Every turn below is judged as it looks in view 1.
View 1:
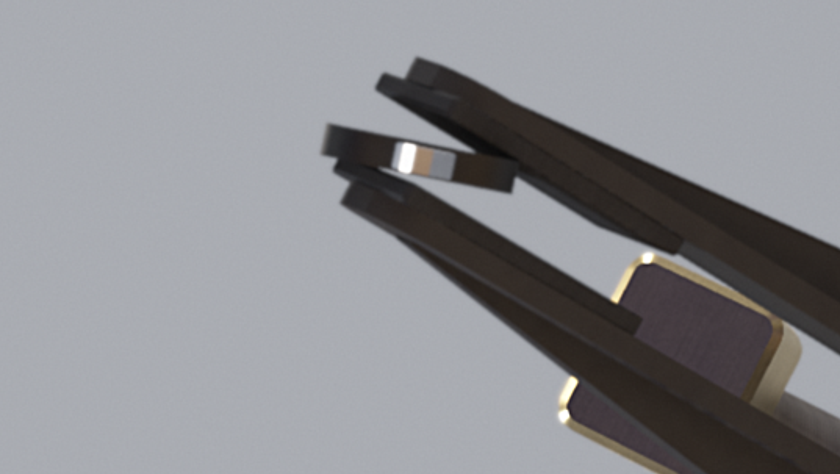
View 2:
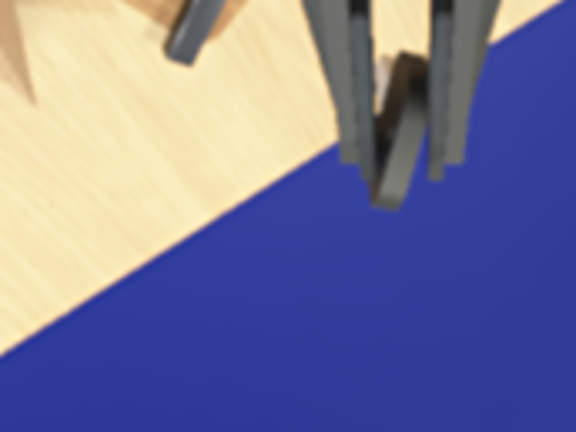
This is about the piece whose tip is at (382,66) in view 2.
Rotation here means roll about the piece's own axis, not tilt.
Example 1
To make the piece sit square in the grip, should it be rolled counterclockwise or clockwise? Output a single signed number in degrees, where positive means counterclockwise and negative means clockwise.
-16
